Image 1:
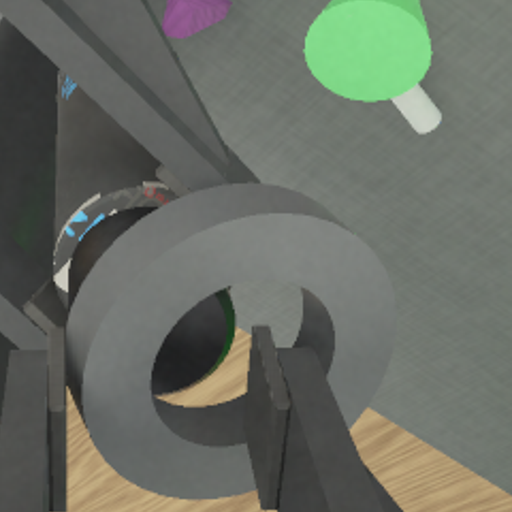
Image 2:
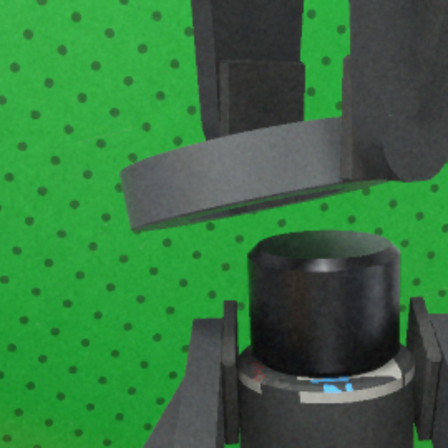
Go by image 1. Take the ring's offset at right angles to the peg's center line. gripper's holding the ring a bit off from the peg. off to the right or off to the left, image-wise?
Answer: to the right
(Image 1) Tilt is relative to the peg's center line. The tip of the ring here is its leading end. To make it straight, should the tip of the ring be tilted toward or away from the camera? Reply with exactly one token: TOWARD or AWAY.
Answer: AWAY
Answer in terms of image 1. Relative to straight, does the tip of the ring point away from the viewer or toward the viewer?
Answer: toward
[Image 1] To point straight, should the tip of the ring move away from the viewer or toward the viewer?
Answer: away
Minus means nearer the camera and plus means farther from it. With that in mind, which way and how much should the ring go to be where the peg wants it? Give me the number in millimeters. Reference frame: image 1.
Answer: +2.4 mm
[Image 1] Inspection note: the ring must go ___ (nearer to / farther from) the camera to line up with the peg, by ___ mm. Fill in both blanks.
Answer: Farther from, 2.4 mm
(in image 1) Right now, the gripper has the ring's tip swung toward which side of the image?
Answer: Left
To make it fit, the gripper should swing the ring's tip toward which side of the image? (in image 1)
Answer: Right
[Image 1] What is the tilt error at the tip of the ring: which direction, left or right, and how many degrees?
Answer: Left, 15.0°
